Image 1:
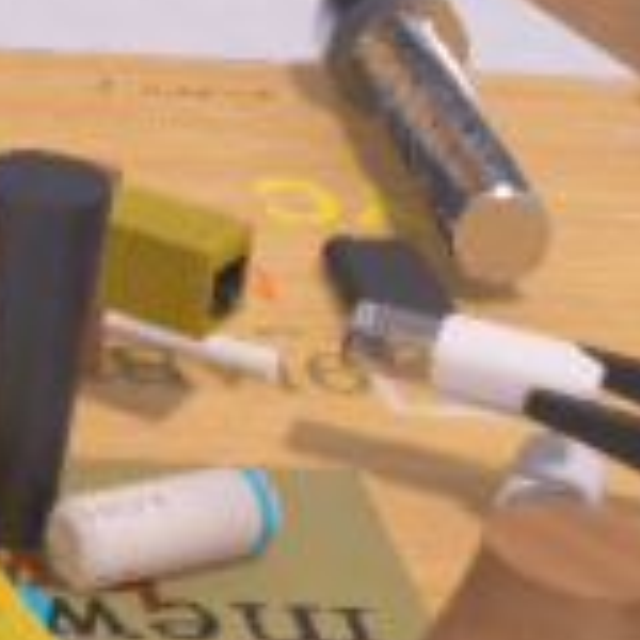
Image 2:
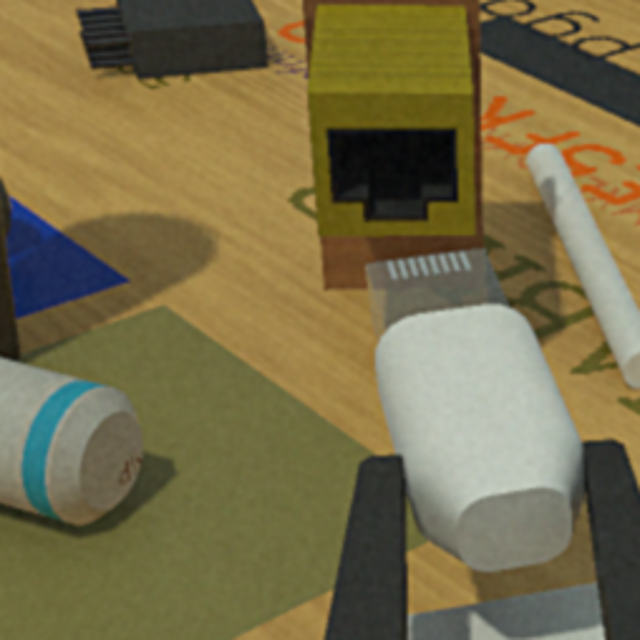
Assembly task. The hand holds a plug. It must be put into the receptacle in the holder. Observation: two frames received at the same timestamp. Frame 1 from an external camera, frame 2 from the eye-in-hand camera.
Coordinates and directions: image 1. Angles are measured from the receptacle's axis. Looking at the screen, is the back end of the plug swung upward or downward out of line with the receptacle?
upward

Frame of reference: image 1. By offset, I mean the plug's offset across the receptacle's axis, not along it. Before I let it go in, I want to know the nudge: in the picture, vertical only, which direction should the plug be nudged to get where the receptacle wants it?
Up

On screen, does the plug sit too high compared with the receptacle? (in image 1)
No

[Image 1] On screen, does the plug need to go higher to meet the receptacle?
Yes

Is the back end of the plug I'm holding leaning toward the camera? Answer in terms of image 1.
No.

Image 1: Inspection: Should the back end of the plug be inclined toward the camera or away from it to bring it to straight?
The back end should be inclined 8.2° toward the camera.

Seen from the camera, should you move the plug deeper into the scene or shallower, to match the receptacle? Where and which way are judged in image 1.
Shallower
